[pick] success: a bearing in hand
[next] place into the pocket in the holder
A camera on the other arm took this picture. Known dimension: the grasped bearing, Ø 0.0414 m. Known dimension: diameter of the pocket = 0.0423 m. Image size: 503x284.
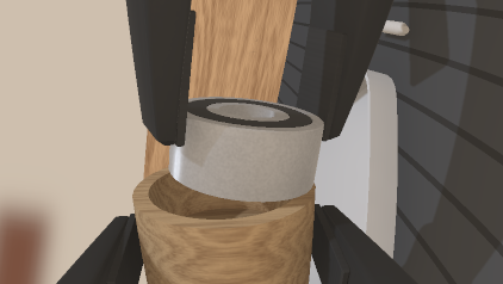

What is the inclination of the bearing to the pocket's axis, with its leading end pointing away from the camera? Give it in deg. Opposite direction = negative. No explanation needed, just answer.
1
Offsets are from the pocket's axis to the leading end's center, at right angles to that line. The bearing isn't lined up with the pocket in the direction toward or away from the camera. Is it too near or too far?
Too far
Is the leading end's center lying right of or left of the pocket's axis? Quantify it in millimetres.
Right, 5.3 mm
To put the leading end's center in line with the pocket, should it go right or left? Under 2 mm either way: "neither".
Left
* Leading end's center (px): [241, 170]
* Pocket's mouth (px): [223, 184]
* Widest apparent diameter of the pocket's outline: 151 px
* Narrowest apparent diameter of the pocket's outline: 57 px
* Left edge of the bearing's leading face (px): [169, 164]
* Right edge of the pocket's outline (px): [298, 181]
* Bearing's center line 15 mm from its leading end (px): [247, 118]
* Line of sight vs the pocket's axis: 68 deg
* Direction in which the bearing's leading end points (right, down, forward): [-0.08, 0.91, 0.42]
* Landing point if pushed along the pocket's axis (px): [242, 180]
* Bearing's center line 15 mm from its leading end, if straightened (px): [239, 118]
